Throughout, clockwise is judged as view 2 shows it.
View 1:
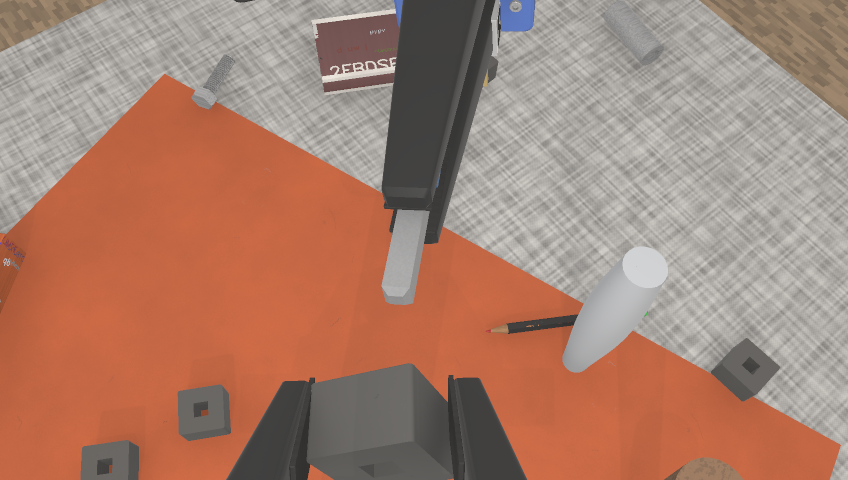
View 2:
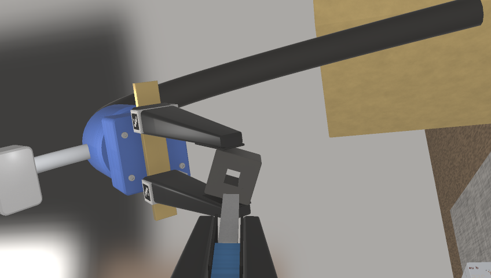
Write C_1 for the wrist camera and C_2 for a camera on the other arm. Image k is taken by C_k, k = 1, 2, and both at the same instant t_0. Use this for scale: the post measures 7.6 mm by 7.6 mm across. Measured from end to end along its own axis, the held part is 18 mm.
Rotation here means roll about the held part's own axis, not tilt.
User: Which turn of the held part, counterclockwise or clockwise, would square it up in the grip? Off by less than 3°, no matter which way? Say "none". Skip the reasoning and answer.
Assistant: counterclockwise
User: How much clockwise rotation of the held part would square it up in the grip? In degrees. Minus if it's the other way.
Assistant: -23
